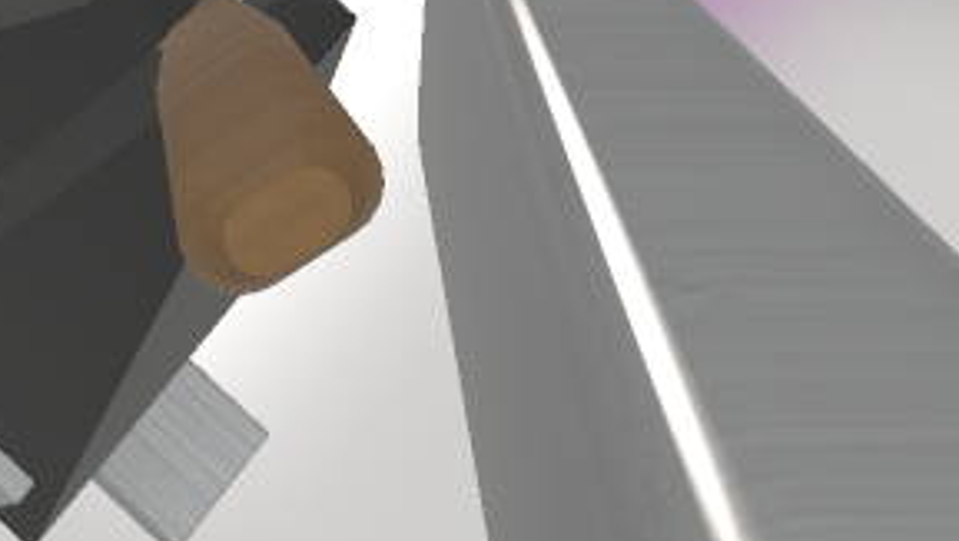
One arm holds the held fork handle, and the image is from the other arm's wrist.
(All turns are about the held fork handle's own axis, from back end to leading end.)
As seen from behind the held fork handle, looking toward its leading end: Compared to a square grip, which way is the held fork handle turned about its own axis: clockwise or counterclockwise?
counterclockwise
